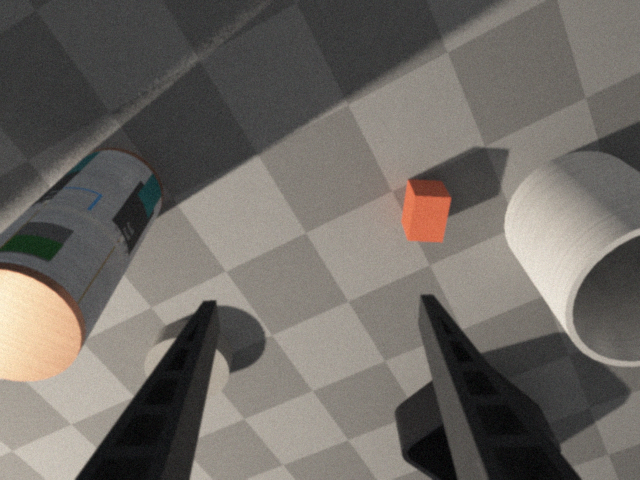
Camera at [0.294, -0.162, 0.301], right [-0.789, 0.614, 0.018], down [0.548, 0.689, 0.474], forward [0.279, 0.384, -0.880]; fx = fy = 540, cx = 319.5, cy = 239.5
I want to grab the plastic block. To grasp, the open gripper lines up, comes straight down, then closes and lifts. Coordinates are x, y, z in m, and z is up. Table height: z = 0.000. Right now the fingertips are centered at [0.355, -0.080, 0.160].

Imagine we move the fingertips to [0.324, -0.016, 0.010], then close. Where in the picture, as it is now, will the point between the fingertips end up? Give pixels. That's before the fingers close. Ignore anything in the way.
[421, 206]

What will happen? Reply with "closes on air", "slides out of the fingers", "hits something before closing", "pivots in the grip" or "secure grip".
secure grip

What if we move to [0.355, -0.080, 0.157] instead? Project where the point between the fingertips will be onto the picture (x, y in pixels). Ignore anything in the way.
[319, 307]

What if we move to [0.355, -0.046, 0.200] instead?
[397, 475]
